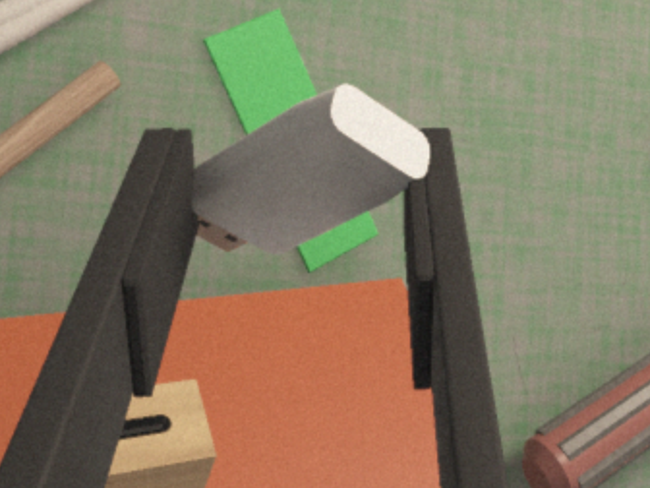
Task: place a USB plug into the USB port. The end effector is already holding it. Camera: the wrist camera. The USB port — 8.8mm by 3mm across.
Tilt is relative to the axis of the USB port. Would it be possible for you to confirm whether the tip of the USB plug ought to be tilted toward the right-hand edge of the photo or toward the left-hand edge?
It ought to be tilted toward the right-hand edge.
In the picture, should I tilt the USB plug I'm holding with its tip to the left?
No
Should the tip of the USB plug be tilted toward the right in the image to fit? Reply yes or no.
yes
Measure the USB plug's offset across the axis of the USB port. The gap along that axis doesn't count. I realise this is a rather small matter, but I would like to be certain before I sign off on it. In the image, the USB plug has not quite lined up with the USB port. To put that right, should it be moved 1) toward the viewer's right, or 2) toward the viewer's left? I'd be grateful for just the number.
2
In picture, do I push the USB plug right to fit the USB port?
No
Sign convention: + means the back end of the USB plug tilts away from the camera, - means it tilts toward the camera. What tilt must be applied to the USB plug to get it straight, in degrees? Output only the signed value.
+16
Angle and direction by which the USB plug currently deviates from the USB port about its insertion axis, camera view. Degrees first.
23° clockwise
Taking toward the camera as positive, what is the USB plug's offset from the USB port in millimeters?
1.4 mm
